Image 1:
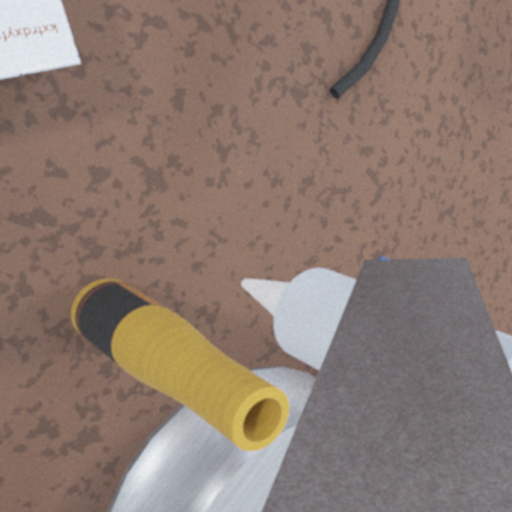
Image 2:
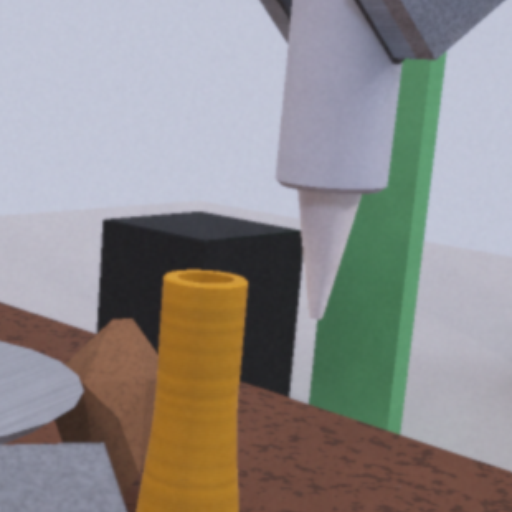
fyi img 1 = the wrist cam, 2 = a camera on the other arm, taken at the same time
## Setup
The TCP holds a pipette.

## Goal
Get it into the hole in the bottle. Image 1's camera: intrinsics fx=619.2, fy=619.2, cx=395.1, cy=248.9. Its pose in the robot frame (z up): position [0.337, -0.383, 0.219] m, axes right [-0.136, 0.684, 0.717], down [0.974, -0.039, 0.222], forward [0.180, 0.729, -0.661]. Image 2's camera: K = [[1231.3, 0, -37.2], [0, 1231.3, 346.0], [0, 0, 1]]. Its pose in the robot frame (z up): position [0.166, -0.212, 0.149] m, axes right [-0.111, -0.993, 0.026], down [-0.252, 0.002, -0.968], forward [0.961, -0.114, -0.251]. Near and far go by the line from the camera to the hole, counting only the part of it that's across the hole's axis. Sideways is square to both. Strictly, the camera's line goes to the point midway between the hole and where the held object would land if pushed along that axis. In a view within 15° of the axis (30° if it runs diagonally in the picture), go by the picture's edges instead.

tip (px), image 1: [245, 283]
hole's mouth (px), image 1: [262, 420]
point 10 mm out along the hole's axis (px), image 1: [286, 436]
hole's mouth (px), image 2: [205, 277]
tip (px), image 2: [315, 317]
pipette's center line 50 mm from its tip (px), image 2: [346, 34]
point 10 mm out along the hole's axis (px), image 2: [209, 230]
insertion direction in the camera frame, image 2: [-0.03, 0.97, 0.25]
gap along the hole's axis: 0 mm
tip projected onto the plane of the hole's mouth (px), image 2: [315, 318]
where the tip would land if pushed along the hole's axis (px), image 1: [245, 283]

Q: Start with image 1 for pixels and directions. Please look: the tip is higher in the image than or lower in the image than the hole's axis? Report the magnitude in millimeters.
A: higher, 26 mm

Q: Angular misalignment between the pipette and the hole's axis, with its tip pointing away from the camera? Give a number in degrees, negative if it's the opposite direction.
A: +1

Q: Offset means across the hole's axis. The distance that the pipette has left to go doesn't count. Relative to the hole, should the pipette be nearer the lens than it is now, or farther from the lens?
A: Farther

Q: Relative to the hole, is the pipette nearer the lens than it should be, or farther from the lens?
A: Nearer

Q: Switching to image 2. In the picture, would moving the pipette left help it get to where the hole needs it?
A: Yes

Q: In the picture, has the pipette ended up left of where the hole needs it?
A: No
